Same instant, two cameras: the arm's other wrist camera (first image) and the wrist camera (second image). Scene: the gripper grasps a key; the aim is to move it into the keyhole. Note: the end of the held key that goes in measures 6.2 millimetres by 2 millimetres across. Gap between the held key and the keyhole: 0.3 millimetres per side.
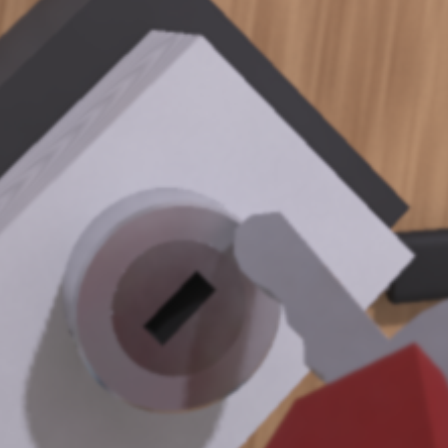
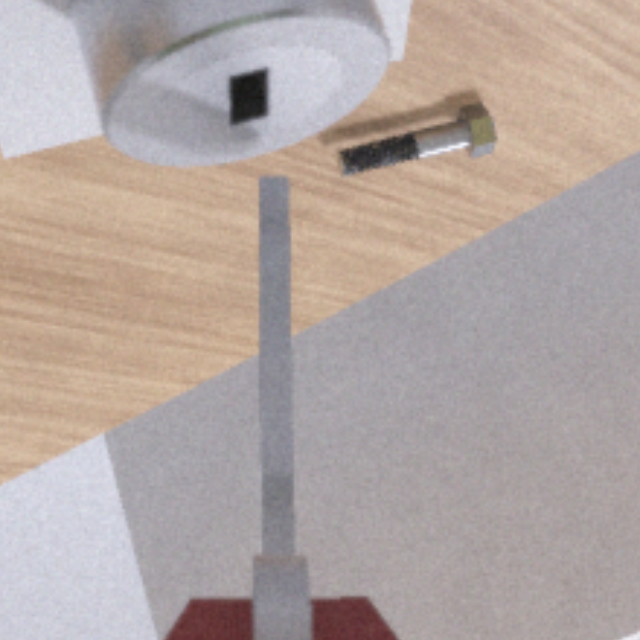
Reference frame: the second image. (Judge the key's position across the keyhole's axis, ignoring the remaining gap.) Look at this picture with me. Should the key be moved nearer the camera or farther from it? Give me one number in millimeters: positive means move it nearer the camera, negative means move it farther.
+9 mm

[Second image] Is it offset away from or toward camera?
Away

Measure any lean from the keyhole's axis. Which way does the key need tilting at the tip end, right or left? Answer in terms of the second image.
Left

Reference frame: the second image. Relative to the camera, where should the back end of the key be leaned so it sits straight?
Away from the camera
